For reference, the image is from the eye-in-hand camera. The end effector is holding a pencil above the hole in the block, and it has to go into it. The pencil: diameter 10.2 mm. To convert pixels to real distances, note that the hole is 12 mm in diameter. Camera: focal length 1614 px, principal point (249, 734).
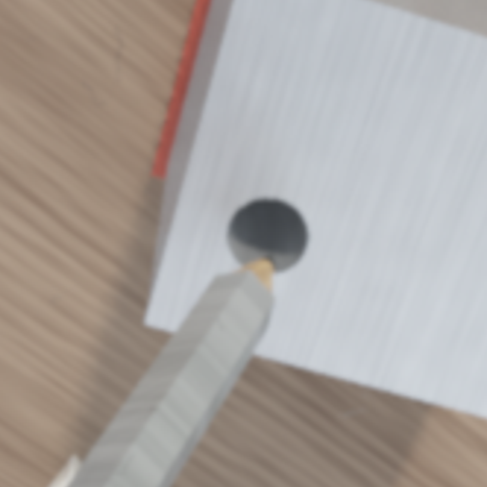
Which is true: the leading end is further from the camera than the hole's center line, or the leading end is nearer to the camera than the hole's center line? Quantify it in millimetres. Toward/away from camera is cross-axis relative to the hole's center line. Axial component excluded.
further, 0.7 mm

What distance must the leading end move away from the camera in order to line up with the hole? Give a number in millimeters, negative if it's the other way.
-0.7

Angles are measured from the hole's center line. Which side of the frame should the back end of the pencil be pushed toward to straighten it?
Right

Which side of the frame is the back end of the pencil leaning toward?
Left
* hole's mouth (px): (267, 236)
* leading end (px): (270, 259)
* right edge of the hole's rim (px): (309, 238)
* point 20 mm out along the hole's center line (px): (265, 305)
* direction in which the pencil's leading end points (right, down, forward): [0.30, -0.64, 0.71]
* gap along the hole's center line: 5.5 mm
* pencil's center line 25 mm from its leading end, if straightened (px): (267, 349)
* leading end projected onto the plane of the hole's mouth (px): (270, 241)
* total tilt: 16°
